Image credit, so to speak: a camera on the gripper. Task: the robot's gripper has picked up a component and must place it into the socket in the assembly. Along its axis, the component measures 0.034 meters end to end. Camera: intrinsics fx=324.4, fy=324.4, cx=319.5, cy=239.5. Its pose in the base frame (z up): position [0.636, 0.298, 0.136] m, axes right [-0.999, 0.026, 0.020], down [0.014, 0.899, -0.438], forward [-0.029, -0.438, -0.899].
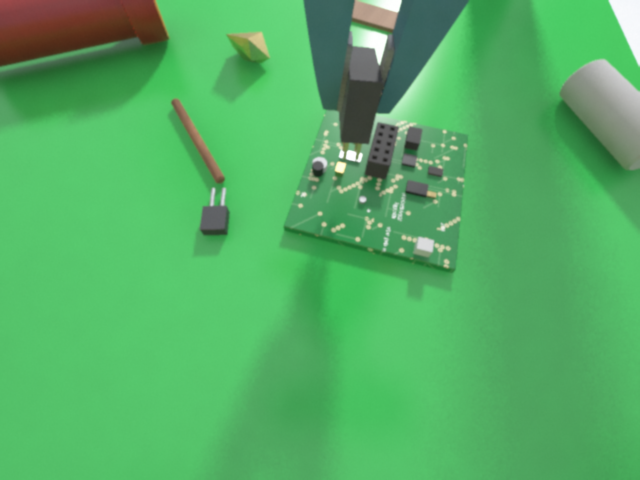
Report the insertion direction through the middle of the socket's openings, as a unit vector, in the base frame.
[0.00, 0.00, -1.00]

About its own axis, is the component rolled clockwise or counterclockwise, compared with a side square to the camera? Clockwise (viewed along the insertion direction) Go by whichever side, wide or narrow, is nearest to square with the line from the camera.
counterclockwise

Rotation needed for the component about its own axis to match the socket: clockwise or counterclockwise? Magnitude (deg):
15° clockwise

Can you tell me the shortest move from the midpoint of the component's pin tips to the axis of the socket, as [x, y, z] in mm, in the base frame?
[-18.9, -11.8, 0.0]

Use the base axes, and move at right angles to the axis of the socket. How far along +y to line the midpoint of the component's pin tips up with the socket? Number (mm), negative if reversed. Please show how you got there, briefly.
Move right ≈ 15.3 mm, along [-0.97, 0.25, 0.00]
Move to the far side ≈ 16.1 mm, along [-0.25, -0.97, 0.00]
y: 15.3 × 0.25 + 16.1 × -0.97 = -11.8 mm
Answer: -11.8

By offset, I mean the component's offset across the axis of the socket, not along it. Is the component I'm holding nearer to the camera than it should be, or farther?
It's nearer than it should be.

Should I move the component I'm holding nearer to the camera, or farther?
I should move it farther.

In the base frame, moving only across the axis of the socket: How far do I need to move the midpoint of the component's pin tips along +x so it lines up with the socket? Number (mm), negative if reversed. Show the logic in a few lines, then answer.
Move right ≈ 15.3 mm, along [-0.97, 0.25, 0.00]
Move to the far side ≈ 16.1 mm, along [-0.25, -0.97, 0.00]
x: 15.3 × -0.97 + 16.1 × -0.25 = -18.9 mm
Answer: -18.9

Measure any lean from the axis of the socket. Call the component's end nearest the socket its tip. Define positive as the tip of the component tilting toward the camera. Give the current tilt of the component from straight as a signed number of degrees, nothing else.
12

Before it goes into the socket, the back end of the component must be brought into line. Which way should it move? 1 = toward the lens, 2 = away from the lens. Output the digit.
1
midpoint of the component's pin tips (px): (349, 143)
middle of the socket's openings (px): (383, 142)
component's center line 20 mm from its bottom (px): (356, 100)
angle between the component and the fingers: 14°
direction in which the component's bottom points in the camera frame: [-0.08, 0.60, 0.79]
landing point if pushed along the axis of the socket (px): (346, 162)
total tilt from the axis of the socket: 12°
